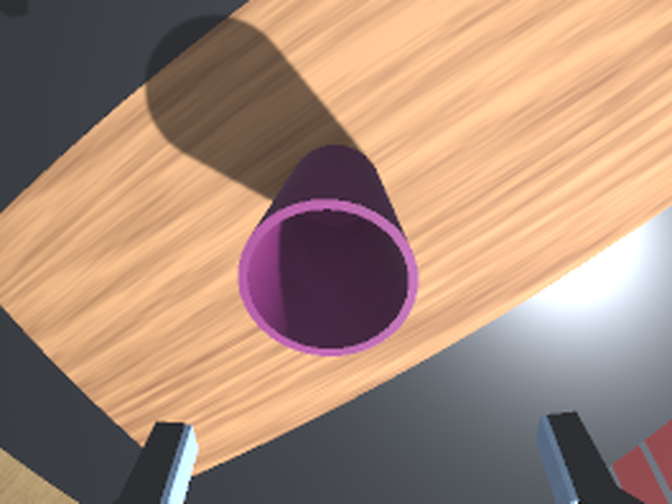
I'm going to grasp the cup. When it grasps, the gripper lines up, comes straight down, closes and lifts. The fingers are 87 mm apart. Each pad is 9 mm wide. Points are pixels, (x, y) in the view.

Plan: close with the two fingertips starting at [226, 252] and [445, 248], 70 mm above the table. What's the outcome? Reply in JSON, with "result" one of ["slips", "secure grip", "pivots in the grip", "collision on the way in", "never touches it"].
{"result": "secure grip"}
